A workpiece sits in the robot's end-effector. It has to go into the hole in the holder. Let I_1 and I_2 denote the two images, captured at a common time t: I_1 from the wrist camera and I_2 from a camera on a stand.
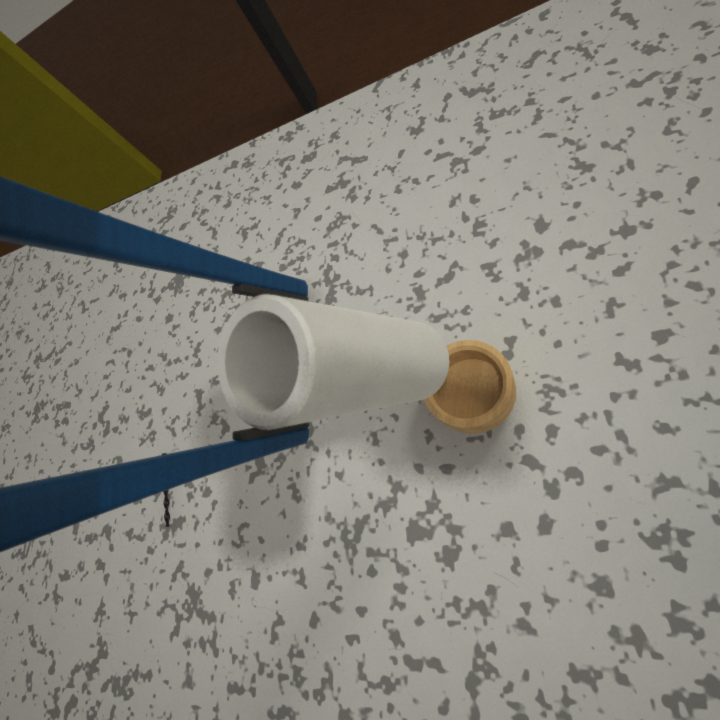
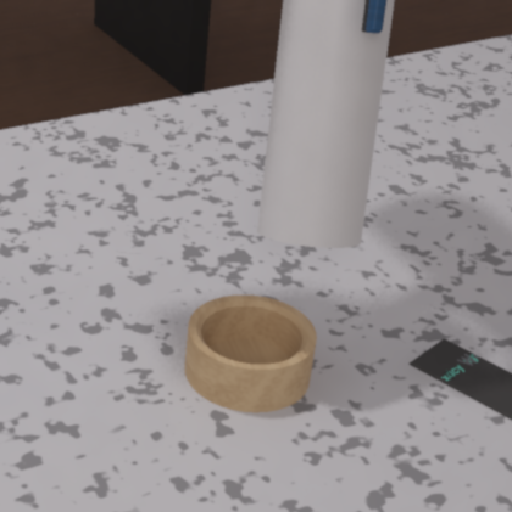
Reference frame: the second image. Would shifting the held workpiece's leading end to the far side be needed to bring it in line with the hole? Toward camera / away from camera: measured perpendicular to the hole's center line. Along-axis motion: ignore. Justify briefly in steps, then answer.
The second image: tip at (308, 236), hole at (252, 330)
The first image: tip at (411, 361), hole at (465, 382)
Let g be the gap along the axis, d the offset away from the second image's camera, and s the offset to the right in the second image
s ≈ 15.9 mm
In the second image it looks 37.0 mm out along the axis: 0.82 g + 0.58 d - 0.01 s = 37.0
In the first image it looks -15.2 mm across the axis (right is positive): -0.88 d - 0.48 s = -15.2
Solving: g = 39.2 mm, d = 8.6 mm
Answer: No
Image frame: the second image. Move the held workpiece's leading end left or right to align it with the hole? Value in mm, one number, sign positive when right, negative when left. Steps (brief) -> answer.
Tip at (308, 236), hole at (252, 330)
Gap along the axis ≈ 39.4 mm
Pushed straight in, it lands at (295, 323)
Its miss has a component of 42.1 px right
Scale that way ≈ 2.64 px/mm
Offset = 42.1 / 2.64 = 15.9 mm
Answer: -15.9
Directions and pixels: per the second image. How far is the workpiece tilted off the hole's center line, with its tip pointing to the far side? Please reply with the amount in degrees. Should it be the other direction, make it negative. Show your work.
If it were straight, the workpiece would be seen about 60° from end-on
It's seen about 79° from end-on
Its back end leans 79 - 60 = 19° to the far side, so its tip points to the near side
Answer: -19
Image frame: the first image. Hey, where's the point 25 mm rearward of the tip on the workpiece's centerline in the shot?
(385, 361)
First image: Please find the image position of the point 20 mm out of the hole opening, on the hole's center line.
(457, 371)
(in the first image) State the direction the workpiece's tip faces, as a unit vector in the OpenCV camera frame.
[0.54, 0.00, 0.84]
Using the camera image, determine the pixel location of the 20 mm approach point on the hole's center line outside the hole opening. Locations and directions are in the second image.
(257, 287)
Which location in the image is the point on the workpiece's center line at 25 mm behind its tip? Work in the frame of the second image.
(317, 168)
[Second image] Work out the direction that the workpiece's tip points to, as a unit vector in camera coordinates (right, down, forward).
[-0.08, 0.97, 0.25]
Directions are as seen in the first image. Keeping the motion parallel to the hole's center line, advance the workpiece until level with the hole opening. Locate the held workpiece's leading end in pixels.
(432, 383)
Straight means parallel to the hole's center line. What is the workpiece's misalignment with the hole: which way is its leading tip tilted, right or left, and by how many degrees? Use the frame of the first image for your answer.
Right, 10 degrees
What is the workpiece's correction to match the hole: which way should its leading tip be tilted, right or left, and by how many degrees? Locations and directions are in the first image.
Left, 10 degrees
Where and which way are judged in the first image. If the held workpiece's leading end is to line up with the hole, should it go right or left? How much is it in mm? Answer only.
Right, 18.0 mm
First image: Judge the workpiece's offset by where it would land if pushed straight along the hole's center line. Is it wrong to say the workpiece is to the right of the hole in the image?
Yes
